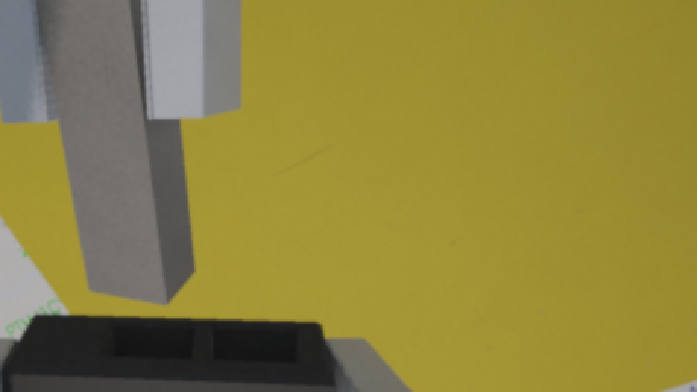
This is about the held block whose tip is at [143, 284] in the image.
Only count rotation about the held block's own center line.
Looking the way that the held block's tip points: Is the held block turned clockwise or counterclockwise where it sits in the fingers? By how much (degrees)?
clockwise, 6 degrees
